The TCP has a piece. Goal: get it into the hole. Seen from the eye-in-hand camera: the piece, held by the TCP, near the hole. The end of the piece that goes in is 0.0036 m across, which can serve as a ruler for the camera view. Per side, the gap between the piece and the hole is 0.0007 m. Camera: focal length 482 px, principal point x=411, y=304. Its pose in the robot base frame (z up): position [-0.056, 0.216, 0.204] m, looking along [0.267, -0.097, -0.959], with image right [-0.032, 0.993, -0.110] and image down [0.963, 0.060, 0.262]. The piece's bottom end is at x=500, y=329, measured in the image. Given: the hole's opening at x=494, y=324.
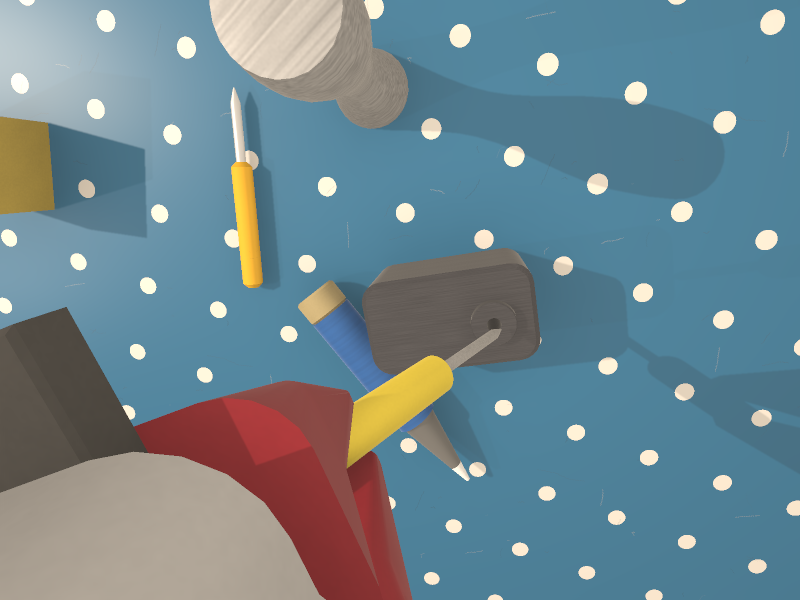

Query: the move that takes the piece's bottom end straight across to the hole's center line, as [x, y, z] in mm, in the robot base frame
[-0.5, -2.2, 0.0]
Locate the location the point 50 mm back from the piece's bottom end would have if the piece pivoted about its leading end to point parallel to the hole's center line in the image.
x=514, y=391
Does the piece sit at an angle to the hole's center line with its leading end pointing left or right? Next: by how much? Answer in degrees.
Right, 29.9°
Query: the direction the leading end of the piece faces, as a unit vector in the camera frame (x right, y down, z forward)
[0.59, -0.27, 0.76]
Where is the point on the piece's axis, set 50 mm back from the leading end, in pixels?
x=417, y=387
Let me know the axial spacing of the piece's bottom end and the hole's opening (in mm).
3.0 mm
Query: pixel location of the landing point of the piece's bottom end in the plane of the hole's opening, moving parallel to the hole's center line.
x=500, y=326
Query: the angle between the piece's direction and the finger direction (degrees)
35.8°
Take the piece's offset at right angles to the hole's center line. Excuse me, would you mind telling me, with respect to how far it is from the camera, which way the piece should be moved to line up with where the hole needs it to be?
Nearer the camera
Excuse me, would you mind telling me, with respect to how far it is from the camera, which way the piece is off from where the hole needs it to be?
Too far from the camera
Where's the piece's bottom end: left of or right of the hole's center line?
Right
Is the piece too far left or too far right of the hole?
right
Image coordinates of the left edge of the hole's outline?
x=487, y=326
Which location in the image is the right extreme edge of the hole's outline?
x=501, y=323
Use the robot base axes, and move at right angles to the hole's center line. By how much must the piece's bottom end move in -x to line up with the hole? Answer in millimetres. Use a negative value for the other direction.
0.5
